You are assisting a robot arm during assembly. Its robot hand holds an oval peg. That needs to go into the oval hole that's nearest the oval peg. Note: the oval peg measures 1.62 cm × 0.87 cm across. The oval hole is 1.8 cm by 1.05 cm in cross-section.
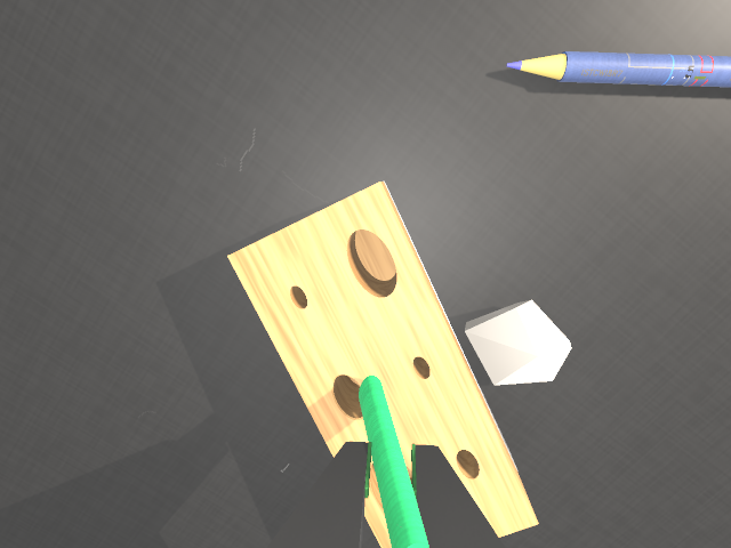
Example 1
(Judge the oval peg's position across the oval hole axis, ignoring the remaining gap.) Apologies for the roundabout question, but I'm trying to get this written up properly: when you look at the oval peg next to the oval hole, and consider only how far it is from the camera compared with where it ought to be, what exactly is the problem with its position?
It's too close to the camera
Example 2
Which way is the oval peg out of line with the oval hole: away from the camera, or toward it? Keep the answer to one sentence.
It is out of line toward the camera.
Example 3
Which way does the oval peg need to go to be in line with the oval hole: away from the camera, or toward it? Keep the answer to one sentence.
It needs to go away from the camera.
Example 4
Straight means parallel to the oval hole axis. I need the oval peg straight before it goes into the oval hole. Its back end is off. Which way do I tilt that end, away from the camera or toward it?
Toward the camera.
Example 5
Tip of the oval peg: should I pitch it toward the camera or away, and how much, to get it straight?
Away, 13°
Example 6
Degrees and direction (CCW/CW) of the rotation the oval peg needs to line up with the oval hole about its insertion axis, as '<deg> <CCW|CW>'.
26 CCW
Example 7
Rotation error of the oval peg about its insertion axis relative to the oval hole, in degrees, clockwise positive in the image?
+26
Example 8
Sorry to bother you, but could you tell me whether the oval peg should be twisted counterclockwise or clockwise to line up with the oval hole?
Counterclockwise
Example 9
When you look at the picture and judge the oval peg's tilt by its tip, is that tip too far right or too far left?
The tip is too far left.
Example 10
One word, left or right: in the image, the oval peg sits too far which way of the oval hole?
right
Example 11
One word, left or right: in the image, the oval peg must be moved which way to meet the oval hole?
left
